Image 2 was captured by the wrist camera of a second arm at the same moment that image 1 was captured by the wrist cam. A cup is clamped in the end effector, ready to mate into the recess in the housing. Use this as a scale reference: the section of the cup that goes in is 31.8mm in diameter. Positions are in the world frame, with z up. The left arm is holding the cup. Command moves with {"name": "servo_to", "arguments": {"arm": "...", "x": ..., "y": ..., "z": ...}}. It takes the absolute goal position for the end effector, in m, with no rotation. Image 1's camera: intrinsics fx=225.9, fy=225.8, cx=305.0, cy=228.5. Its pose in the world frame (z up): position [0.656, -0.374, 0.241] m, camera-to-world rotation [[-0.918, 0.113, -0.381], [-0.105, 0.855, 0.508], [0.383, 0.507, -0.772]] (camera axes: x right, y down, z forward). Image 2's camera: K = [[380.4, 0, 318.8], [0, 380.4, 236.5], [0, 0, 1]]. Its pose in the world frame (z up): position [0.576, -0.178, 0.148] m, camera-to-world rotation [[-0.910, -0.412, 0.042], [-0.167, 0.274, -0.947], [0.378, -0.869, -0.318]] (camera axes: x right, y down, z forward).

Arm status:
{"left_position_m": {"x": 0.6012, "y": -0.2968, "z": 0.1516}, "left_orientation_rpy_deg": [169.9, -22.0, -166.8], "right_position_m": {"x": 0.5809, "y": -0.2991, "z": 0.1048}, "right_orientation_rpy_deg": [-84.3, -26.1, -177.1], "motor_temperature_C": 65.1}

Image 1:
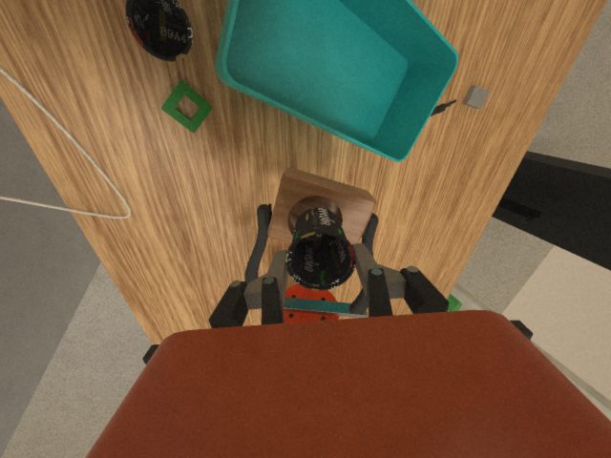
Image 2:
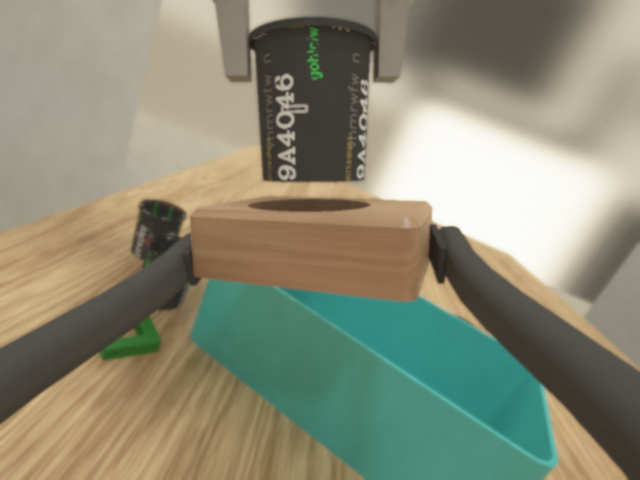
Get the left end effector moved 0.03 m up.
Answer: {"name": "servo_to", "arguments": {"arm": "left", "x": 0.6012, "y": -0.2968, "z": 0.1816}}
